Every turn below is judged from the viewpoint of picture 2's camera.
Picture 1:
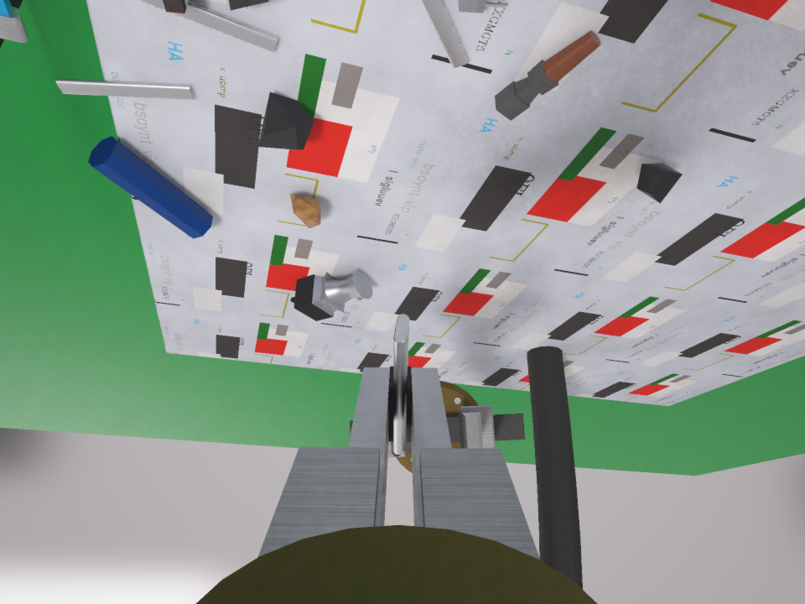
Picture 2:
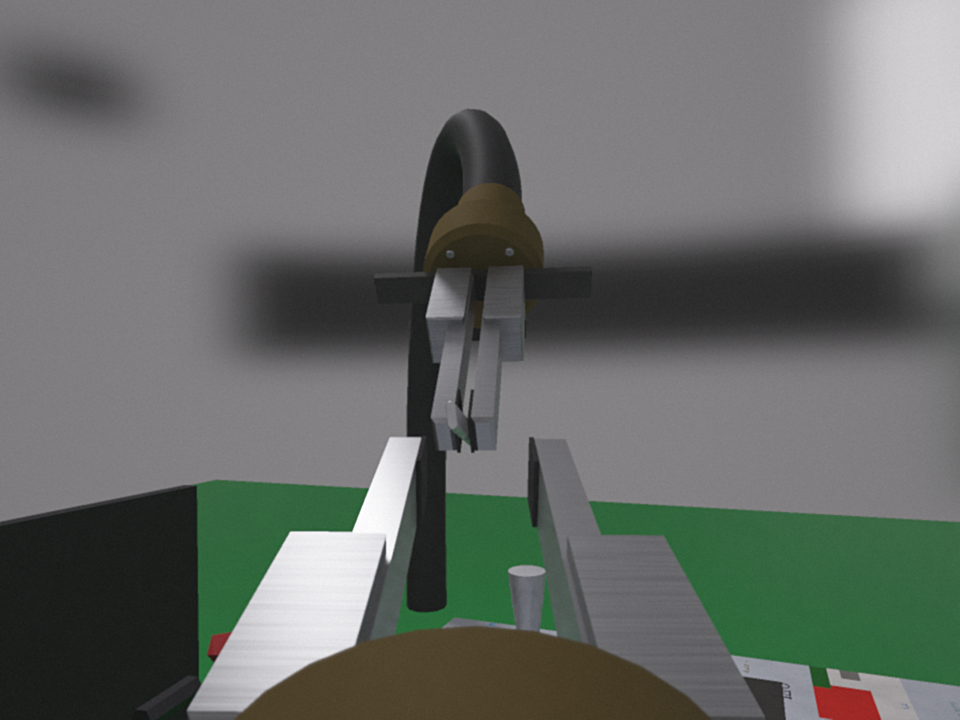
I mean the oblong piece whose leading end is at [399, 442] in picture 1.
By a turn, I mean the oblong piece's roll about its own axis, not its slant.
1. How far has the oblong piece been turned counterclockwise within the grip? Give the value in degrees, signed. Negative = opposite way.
7
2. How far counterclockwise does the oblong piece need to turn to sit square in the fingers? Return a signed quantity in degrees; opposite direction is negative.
-7
